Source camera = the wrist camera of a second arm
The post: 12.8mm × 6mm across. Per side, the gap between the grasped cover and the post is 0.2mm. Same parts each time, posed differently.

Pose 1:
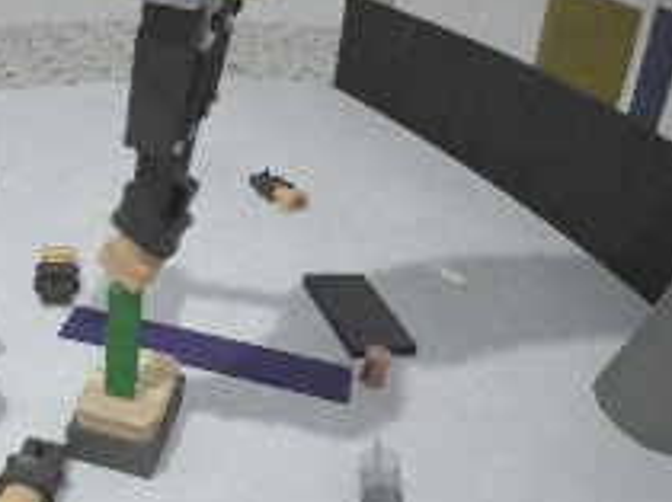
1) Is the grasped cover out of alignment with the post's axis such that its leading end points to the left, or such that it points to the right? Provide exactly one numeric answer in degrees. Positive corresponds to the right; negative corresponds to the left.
-17
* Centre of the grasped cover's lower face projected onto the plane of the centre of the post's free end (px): [124, 283]

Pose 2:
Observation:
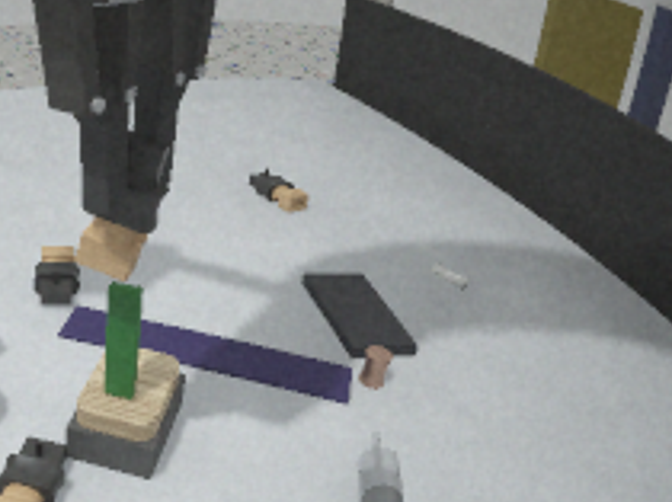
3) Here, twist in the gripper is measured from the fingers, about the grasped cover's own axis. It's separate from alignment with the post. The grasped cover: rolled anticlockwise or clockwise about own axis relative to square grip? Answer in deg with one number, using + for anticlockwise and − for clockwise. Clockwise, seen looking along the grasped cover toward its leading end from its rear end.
17
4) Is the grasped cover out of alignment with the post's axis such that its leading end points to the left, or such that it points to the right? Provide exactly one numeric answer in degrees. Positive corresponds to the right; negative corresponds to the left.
-12
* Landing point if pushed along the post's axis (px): [104, 296]

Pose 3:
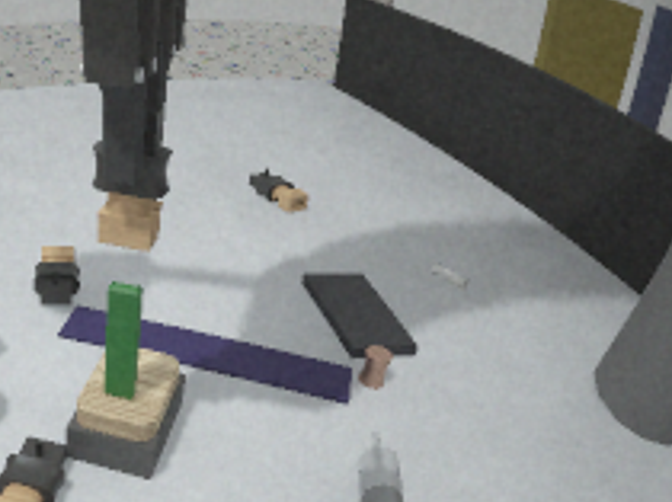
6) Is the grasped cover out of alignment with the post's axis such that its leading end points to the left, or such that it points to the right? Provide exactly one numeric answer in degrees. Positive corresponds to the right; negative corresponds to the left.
0
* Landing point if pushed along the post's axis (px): [125, 285]

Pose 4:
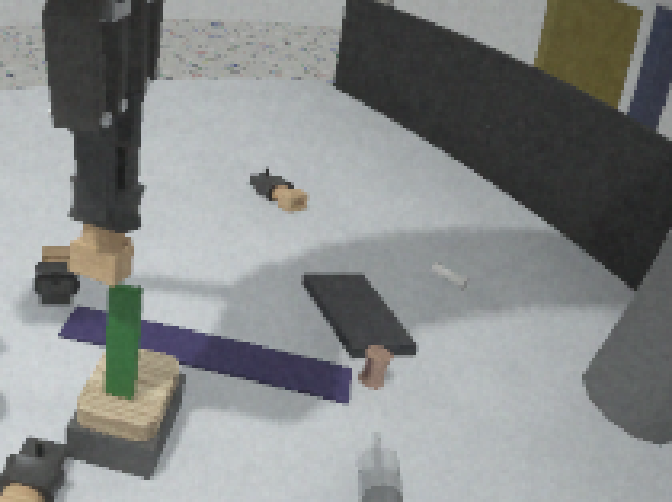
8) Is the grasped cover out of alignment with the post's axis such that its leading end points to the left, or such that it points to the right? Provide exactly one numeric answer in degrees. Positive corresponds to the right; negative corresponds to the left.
-3
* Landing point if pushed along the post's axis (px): [99, 290]

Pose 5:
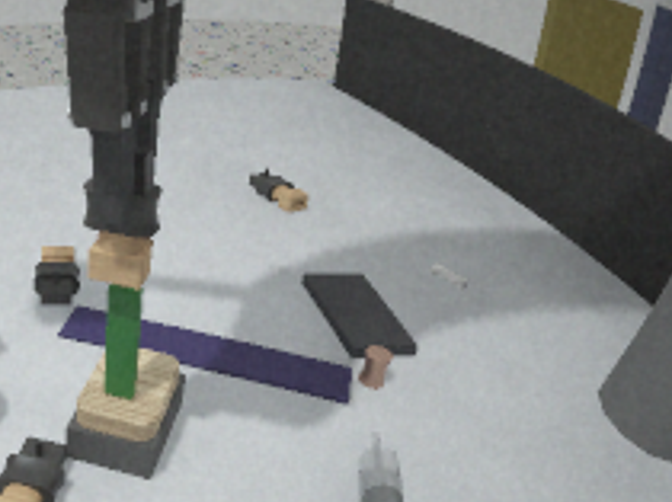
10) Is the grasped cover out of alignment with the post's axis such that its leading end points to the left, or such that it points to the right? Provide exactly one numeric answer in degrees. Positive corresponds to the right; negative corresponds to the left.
0
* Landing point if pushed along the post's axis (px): [118, 293]

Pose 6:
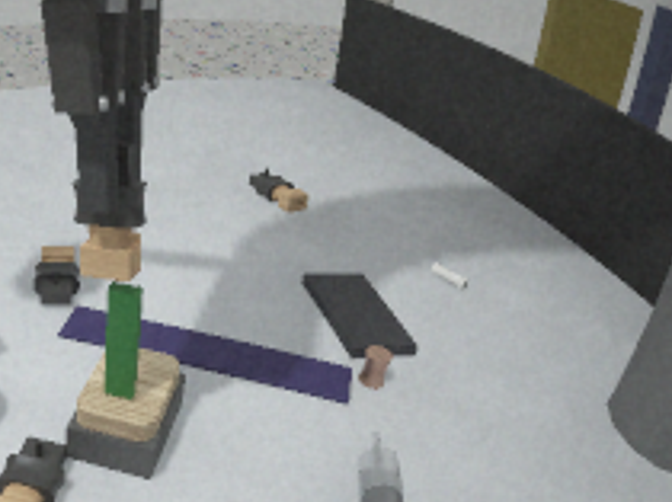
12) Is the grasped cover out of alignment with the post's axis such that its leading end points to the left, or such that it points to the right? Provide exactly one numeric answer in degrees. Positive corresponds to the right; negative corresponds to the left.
3
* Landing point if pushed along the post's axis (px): [110, 282]

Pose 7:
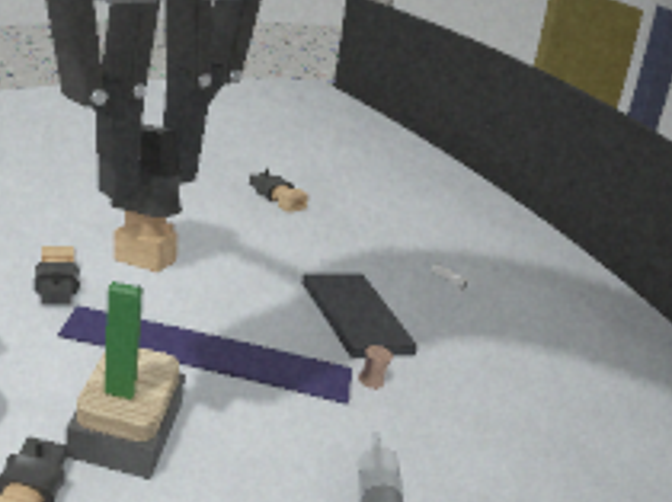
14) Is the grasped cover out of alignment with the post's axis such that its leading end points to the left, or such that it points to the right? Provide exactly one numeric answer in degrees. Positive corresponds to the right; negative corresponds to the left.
3
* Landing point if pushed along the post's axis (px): [143, 289]

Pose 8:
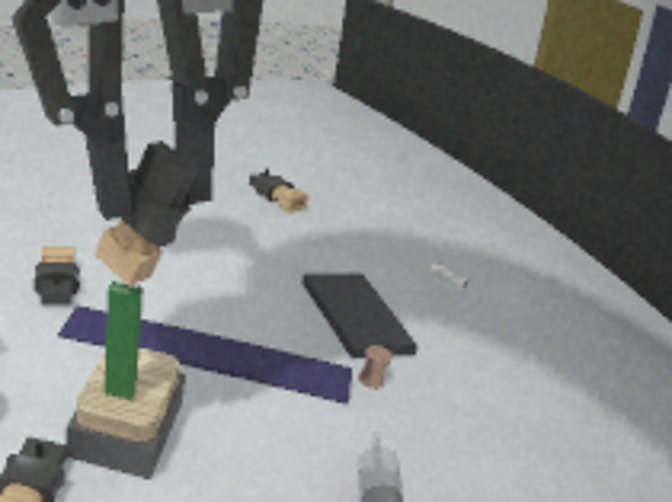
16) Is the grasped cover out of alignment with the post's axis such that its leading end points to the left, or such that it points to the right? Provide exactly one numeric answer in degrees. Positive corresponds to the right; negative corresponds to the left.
-18
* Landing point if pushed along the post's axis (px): [121, 281]
